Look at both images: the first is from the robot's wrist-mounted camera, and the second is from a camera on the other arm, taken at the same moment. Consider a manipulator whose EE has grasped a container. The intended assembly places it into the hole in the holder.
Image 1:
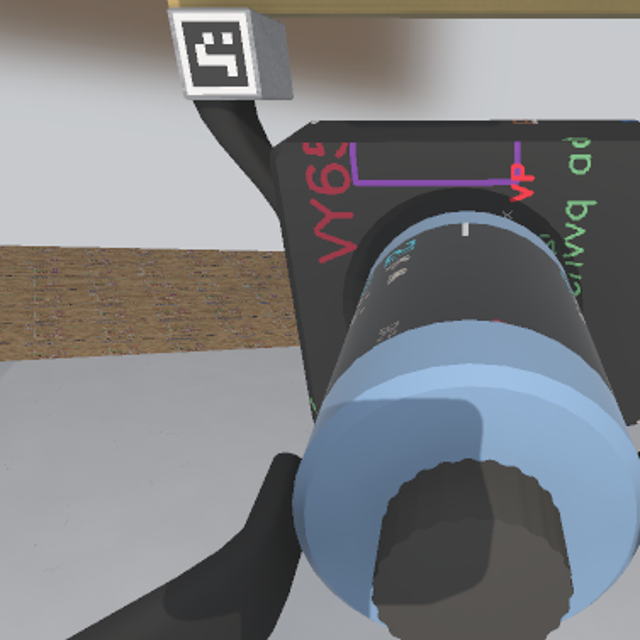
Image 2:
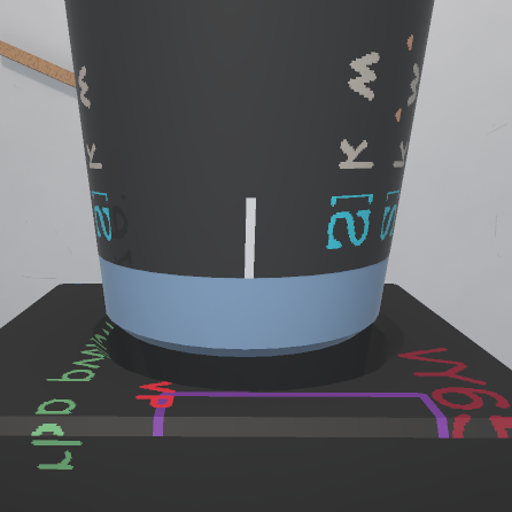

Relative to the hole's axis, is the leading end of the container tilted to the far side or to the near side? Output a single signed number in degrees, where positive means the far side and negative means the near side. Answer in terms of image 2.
0
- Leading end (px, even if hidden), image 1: (468, 316)
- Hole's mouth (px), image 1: (463, 313)
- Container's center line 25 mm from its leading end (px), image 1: (469, 362)
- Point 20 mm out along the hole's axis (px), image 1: (463, 347)
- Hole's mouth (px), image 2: (246, 323)
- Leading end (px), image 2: (240, 310)
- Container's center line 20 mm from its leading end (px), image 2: (242, 193)
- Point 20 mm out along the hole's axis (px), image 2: (248, 210)
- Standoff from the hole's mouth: 2.6 mm
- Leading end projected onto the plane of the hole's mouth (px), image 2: (240, 323)
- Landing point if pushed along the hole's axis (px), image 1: (468, 312)
